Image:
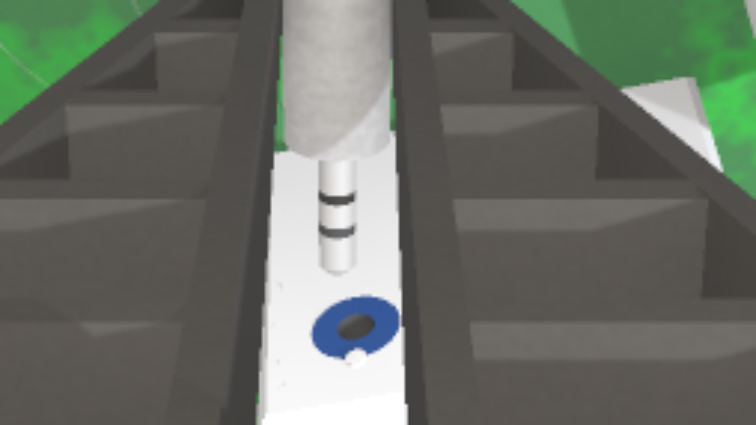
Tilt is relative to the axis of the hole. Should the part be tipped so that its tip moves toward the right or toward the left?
Its tip should move toward the right.

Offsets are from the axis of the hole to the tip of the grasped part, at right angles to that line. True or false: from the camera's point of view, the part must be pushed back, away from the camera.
False

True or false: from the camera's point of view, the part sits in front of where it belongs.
False

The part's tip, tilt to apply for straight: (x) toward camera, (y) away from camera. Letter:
y

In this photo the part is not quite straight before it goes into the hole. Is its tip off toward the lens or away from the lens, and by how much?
Toward the lens, 8°

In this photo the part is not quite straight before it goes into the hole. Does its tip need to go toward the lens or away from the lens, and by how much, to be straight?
Away from the lens, 8°
